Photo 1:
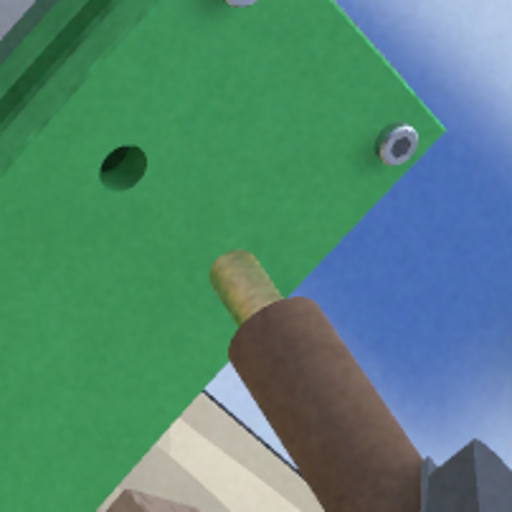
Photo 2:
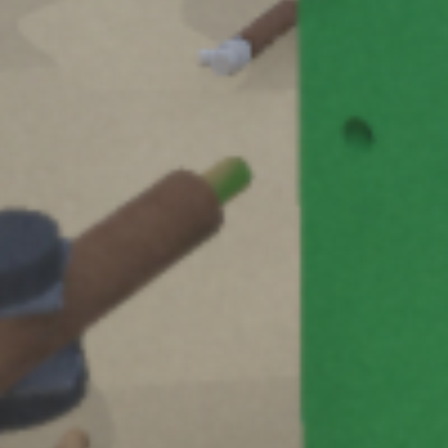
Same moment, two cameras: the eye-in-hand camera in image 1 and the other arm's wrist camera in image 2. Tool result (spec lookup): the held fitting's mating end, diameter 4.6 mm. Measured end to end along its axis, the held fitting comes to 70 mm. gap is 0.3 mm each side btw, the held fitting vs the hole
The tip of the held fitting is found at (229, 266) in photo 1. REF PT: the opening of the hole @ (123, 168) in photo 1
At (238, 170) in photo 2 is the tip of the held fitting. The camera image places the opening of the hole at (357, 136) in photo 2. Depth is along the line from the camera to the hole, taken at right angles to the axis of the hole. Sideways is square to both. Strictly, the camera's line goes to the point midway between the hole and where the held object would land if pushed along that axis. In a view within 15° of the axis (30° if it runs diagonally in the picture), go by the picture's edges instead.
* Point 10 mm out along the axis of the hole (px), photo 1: (167, 216)
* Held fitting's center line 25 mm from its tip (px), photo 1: (368, 477)
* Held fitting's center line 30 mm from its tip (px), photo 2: (67, 293)
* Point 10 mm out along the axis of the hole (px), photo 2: (305, 156)
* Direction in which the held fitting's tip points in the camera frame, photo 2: [0.51, -0.42, 0.75]
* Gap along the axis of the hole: 21.4 mm
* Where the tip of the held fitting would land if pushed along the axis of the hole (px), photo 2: (356, 127)
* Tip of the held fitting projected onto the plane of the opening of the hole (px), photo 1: (129, 158)
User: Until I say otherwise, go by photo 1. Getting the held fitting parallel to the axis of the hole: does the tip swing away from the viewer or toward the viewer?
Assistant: Away
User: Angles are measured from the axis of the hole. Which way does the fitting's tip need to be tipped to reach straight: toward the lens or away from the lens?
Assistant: Away from the lens, by 8°.
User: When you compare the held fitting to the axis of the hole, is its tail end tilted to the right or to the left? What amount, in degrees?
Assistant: Left, 8 degrees
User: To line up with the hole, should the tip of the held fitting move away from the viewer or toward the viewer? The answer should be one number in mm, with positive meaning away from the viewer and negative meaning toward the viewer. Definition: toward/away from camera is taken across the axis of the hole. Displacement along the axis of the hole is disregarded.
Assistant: 0.5
